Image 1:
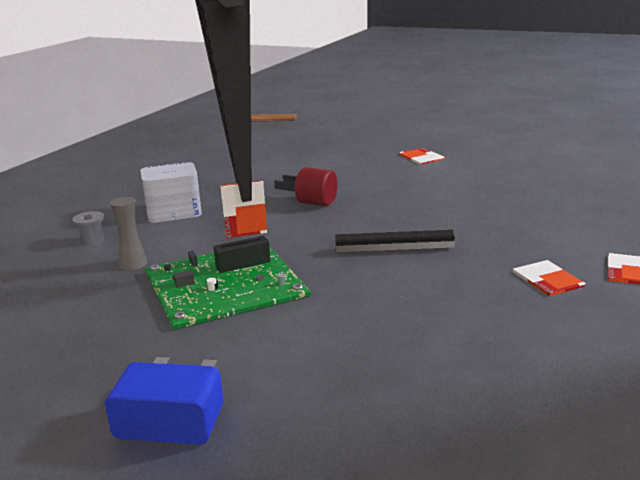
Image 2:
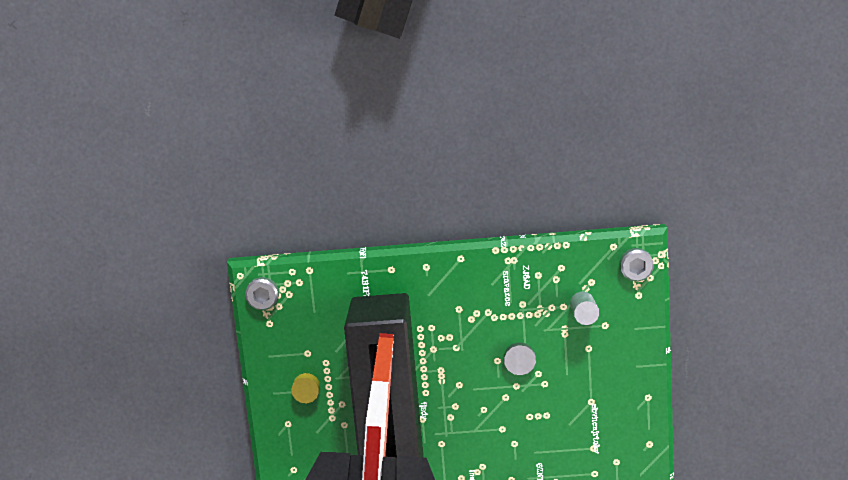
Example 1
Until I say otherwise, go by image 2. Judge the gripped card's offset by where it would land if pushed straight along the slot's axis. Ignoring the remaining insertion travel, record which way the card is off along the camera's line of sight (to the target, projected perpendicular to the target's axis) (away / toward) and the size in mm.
Toward, 4 mm
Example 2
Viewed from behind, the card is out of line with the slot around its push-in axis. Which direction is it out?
Clockwise
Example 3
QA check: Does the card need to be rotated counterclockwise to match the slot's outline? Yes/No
Yes
